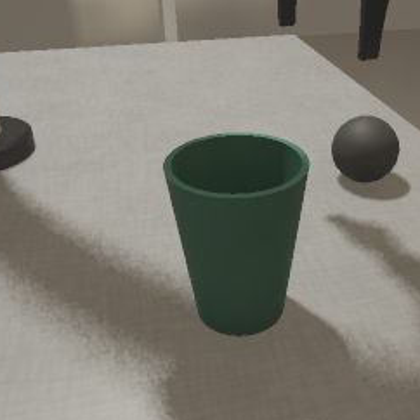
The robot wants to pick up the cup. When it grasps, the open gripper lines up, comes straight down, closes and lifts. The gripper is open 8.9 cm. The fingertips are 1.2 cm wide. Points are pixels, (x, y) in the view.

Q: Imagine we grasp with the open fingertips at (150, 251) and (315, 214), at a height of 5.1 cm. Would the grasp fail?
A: No.
